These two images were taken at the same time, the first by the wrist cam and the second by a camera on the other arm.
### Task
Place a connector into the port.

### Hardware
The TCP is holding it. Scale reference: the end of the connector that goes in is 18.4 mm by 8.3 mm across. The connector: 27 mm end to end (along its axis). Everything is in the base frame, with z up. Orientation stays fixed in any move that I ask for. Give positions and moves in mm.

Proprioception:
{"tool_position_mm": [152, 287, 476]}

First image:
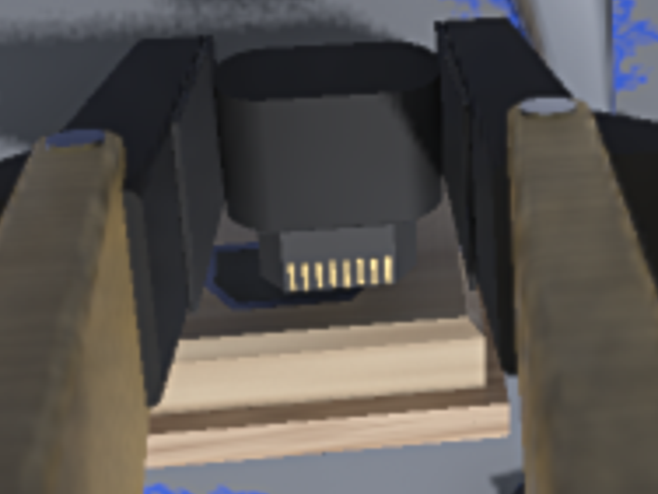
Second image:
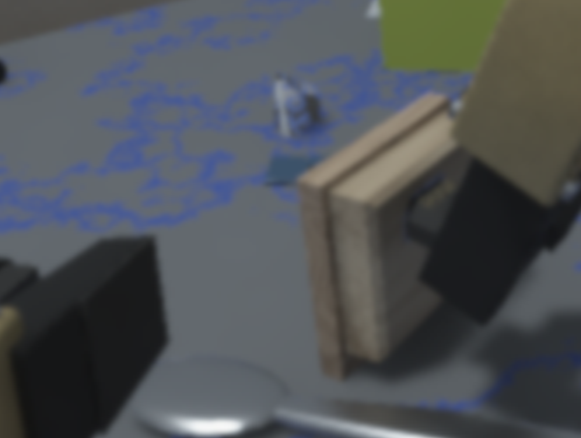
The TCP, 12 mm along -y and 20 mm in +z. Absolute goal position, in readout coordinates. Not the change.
[152, 275, 496]
